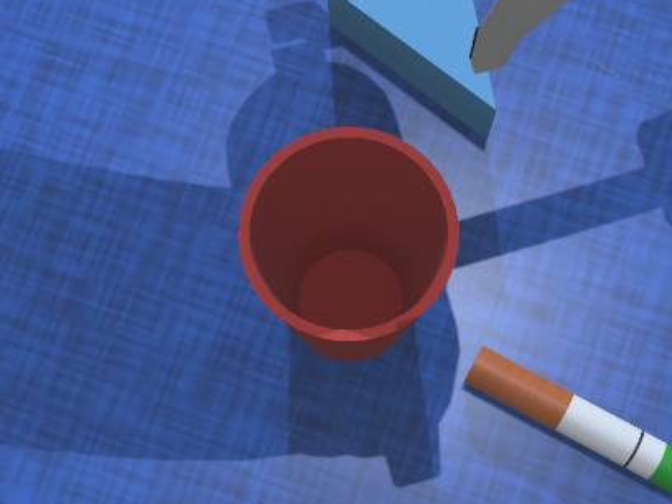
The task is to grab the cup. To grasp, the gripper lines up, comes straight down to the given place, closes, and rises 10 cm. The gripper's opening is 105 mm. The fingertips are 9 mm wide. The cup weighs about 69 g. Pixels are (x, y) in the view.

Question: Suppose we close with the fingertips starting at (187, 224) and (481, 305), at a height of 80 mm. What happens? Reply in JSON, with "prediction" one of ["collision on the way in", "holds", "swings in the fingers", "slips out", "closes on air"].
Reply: {"prediction": "holds"}
